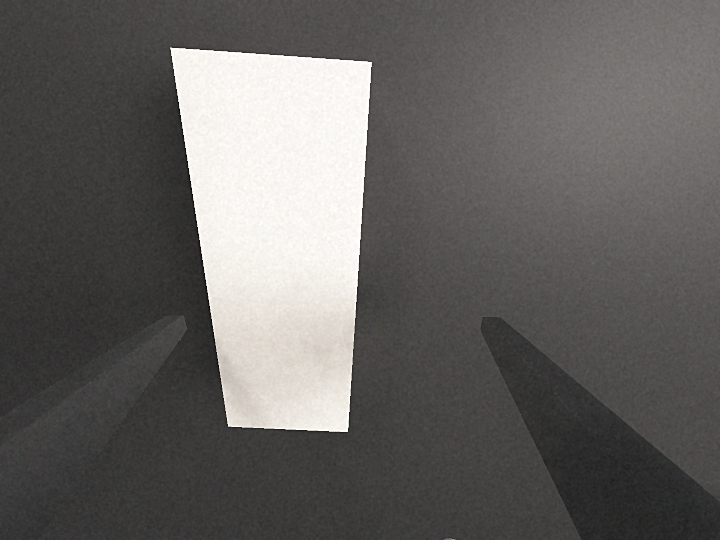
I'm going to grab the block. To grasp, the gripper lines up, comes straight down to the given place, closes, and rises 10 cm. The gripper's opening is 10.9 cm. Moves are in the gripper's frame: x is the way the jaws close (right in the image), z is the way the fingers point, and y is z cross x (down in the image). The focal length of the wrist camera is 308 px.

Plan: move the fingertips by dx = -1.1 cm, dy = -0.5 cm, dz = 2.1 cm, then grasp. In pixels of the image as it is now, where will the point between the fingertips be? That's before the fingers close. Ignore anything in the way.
(311, 285)

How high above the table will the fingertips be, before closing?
2.8 cm

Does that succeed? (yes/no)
yes
